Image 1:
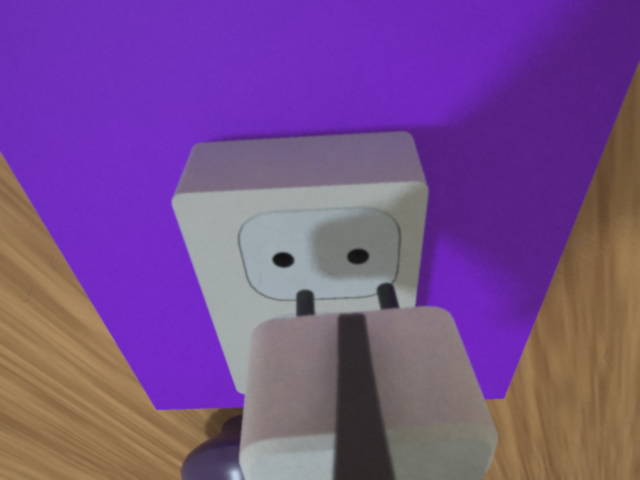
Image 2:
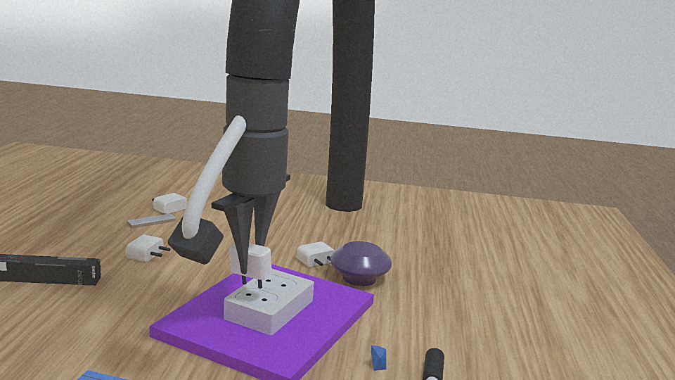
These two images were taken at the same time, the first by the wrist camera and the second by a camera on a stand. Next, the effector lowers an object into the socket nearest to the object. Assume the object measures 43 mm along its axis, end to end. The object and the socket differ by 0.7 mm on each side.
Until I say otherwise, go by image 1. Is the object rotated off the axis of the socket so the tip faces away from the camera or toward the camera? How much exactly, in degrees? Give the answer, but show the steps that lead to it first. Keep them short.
If it were straight, the object would be seen about 48° from end-on
It's seen about 43° from end-on
Its tail end leans 48 - 43 = 5° toward the camera, so its tip points away from the camera
Answer: away, 5°

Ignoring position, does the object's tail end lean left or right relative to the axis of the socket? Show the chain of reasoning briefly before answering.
Tip at [345, 291]
10 mm back along its center line: [349, 322]
If it were straight, that would be at [346, 325]
The difference has a component of 2.4 px right
At about 4.56 px/mm, that's 2.4 / 4.56 = 0.5 mm
Its tail end leans asin(0.5 / 10) = 3° that way, so its tip points left
Answer: right

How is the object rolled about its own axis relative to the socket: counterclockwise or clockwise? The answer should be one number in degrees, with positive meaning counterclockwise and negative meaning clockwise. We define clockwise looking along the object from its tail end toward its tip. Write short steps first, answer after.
Across its tip, its midline runs from [296, 295] to [393, 287]
Matched to the socket, that would run from [296, 295] to [393, 287]
So it's rolled about 0°
Answer: 0

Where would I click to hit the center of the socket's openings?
[320, 258]

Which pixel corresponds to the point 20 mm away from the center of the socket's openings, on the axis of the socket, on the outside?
[320, 321]

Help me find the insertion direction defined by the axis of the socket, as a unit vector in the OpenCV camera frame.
[0.00, -0.67, 0.74]

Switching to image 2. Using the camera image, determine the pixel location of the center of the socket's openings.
[256, 297]

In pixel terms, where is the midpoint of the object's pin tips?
[252, 285]

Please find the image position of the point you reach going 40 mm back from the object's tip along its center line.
[249, 250]

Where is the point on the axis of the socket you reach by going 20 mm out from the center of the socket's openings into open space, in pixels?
[257, 279]

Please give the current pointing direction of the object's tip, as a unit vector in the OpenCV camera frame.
[0.01, 0.93, 0.38]

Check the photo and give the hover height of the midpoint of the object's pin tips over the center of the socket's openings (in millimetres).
10.9 mm

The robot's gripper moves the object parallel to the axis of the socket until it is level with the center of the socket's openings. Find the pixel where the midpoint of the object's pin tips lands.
[252, 295]

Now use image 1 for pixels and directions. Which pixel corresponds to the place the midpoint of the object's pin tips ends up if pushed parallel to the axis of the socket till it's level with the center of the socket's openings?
[343, 258]

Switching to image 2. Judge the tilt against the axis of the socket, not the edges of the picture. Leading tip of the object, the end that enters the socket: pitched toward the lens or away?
Away

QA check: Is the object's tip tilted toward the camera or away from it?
The tip is tilted 3° away from the camera.
